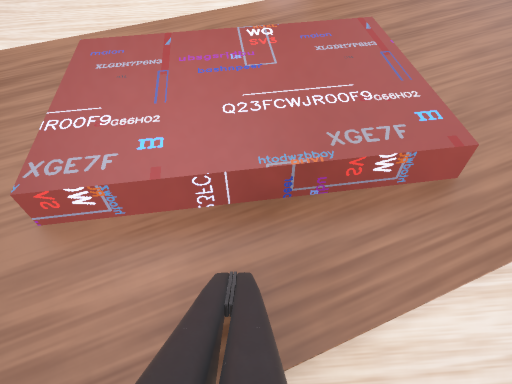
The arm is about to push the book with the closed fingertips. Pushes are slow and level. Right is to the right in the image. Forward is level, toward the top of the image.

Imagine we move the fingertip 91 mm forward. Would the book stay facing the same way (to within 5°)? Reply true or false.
true

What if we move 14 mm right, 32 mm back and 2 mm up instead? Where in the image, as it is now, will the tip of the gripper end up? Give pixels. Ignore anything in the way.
(274, 372)
